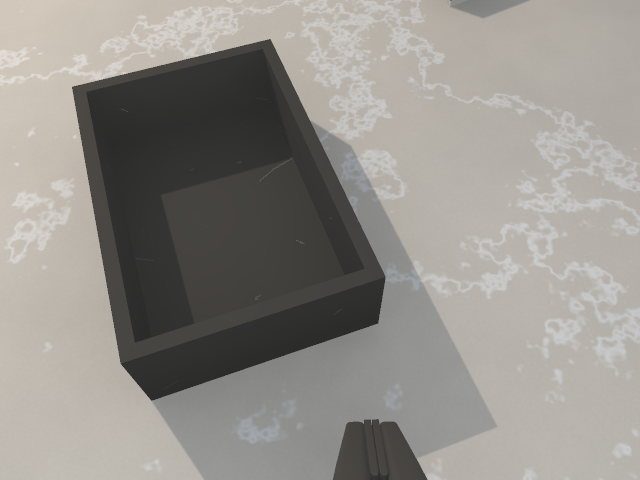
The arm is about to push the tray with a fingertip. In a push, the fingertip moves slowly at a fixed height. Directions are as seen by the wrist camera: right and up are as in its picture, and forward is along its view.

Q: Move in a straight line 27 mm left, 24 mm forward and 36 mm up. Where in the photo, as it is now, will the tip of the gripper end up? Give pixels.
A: [269, 293]

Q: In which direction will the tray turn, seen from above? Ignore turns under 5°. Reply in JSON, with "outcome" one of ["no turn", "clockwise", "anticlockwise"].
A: {"outcome": "no turn"}

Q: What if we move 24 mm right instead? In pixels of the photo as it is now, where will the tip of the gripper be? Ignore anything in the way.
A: [469, 451]

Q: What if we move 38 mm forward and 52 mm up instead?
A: [360, 234]

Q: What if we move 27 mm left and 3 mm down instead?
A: [258, 462]
